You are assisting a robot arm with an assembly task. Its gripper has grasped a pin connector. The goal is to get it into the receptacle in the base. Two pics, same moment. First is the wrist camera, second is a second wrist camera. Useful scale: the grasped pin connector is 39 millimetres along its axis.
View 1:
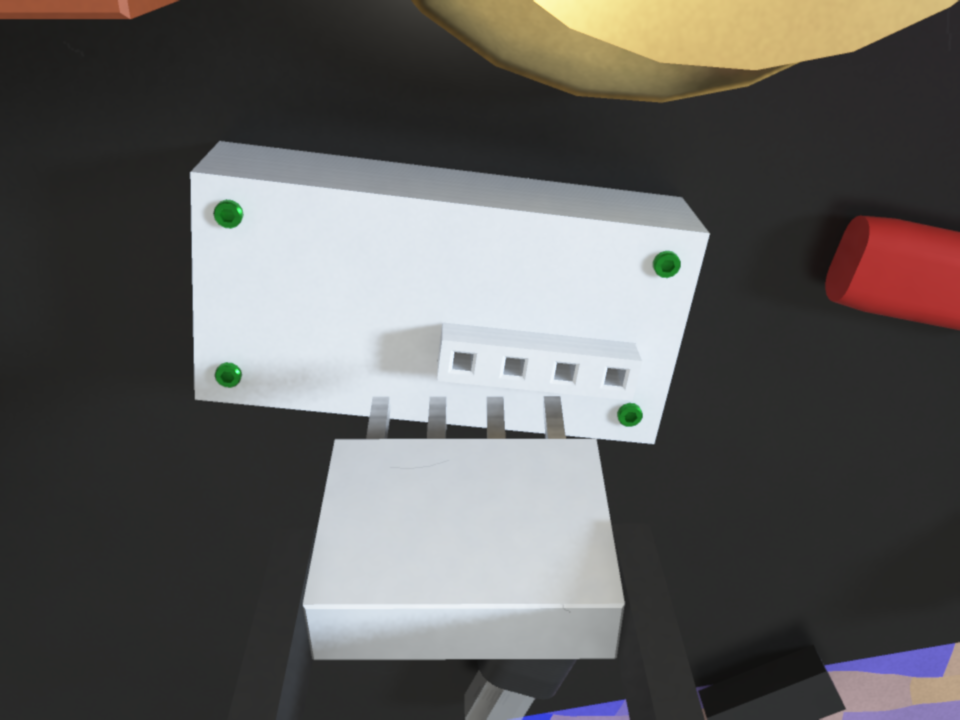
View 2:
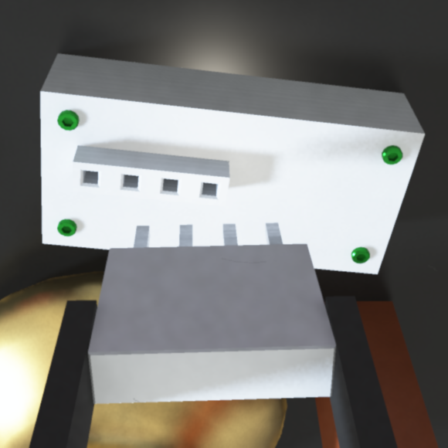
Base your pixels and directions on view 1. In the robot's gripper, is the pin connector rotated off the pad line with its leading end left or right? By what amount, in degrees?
1° right
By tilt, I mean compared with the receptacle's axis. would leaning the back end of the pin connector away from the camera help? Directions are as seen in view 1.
no
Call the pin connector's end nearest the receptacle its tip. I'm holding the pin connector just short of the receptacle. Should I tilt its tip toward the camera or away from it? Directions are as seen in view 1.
Away from the camera.
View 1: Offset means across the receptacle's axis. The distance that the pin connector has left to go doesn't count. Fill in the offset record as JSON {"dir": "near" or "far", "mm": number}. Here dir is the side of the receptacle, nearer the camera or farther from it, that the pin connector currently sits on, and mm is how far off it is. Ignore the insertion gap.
{"dir": "near", "mm": 3.0}
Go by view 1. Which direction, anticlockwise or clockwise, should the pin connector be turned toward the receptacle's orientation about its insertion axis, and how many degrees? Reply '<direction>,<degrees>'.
clockwise,8
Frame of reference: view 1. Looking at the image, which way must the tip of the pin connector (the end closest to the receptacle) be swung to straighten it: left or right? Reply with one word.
left
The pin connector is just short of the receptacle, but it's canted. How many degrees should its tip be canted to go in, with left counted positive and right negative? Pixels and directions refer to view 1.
+2°
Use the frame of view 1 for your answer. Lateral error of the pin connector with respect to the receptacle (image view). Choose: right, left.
Left
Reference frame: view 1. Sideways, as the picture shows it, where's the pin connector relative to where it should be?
Too far left
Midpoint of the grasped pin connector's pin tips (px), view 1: [466, 403]
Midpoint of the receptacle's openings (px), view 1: [539, 371]
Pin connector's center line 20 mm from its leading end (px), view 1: [465, 504]
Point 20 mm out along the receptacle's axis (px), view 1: [552, 441]
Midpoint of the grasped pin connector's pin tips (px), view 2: [207, 229]
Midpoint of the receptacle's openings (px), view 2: [150, 184]
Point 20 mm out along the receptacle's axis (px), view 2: [142, 248]
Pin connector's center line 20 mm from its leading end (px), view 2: [210, 292]
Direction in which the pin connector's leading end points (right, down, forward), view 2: [-0.04, -0.43, 0.90]
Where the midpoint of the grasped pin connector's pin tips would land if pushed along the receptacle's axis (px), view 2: [207, 191]
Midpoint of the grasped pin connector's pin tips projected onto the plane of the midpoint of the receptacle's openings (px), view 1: [465, 361]
